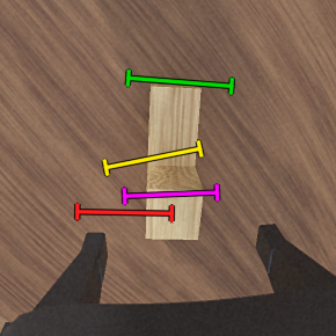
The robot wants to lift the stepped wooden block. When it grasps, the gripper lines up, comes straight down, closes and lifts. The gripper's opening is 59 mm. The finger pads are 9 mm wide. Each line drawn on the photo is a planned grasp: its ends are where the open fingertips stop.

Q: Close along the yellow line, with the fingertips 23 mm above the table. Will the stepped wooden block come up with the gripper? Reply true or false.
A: false
